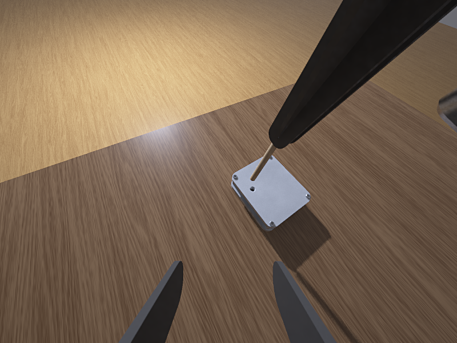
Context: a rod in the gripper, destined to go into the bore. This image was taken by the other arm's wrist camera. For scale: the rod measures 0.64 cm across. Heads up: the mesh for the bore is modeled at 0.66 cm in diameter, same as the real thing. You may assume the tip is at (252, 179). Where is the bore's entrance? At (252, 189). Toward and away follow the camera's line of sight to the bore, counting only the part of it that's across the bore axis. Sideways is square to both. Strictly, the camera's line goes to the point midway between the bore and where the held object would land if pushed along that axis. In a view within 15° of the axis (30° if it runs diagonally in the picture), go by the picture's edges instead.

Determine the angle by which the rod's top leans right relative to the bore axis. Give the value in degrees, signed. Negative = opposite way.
+9

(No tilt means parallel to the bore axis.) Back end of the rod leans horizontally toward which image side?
Right

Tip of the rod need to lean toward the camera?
No

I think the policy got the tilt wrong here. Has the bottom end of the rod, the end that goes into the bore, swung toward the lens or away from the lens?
toward
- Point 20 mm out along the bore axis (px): (255, 182)
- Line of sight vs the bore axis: 27 deg
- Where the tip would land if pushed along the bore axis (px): (248, 189)
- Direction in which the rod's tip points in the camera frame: [-0.28, 0.63, 0.73]
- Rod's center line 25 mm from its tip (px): (261, 165)
